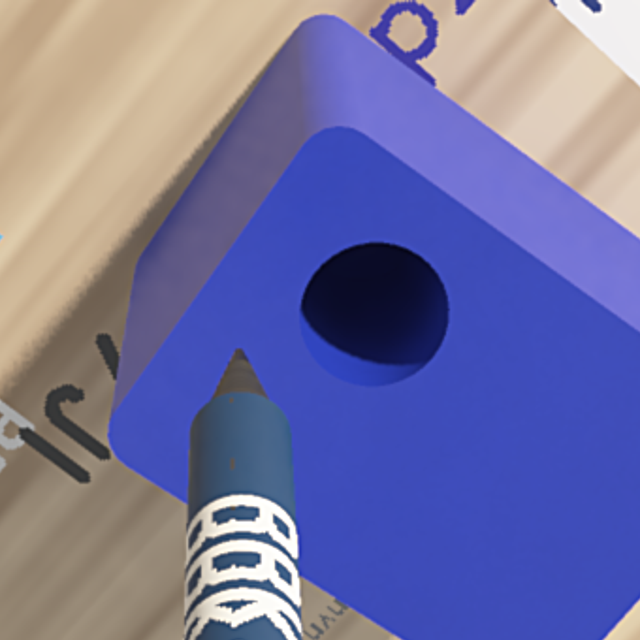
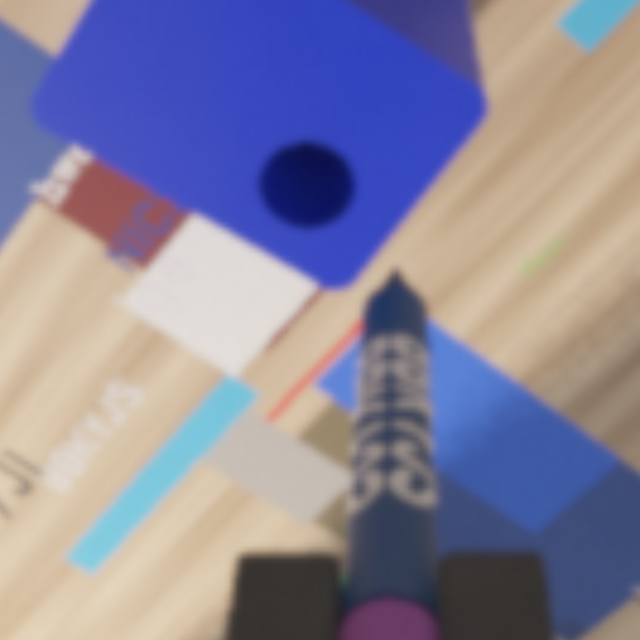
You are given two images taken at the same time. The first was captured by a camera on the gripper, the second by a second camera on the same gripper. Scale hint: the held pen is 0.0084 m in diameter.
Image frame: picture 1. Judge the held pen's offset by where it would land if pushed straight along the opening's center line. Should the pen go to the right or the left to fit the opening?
It should go to the right.
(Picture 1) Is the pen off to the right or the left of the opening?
It's off to the left.
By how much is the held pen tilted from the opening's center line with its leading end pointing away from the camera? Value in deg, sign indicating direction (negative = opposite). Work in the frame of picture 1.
-8
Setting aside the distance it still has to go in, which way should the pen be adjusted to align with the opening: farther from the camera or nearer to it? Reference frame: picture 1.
Farther
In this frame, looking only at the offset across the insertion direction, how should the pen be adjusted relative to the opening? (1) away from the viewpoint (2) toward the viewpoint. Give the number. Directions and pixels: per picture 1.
1
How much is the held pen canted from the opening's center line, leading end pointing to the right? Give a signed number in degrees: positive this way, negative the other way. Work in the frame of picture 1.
0
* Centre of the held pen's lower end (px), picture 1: (239, 352)
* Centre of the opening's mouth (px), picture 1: (374, 315)
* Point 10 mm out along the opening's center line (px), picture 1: (379, 352)
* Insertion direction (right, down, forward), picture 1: [0.00, -0.51, 0.86]
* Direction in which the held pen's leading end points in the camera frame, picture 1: [-0.01, -0.63, 0.78]
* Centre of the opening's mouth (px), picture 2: (306, 185)
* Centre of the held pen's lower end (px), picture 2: (395, 269)
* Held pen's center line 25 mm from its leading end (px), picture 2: (394, 349)
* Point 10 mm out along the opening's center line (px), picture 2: (303, 217)
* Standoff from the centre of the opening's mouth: 19 mm
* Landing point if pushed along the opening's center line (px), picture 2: (394, 205)
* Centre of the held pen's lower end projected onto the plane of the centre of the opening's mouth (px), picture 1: (240, 282)
